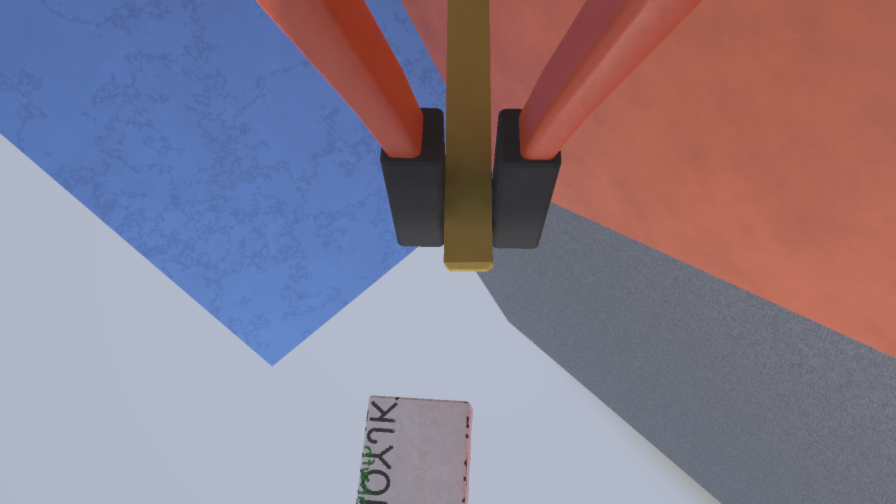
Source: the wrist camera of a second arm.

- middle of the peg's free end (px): [468, 270]
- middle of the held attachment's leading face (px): [423, 401]
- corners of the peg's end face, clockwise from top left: [449, 269], [487, 268], [487, 271], [450, 271]
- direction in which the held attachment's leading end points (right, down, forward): [0.07, -0.93, 0.37]
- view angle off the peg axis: 76°
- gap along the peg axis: 22.8 mm
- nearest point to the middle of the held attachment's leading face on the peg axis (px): [468, 402]
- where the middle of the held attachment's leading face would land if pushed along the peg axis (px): [426, 264]
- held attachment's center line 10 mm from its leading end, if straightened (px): [421, 468]
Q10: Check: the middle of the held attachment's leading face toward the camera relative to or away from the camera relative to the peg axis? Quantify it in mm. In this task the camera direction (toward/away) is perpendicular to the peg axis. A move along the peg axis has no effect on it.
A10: toward, 3.5 mm
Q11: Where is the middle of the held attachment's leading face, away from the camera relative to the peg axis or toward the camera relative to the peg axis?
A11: toward
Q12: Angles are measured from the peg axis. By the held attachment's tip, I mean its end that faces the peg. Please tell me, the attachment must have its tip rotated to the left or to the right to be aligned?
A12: To the left.
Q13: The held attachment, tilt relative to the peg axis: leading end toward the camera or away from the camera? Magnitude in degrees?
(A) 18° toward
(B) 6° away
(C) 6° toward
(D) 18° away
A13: B
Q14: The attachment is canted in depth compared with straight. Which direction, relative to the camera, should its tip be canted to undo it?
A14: Toward the camera
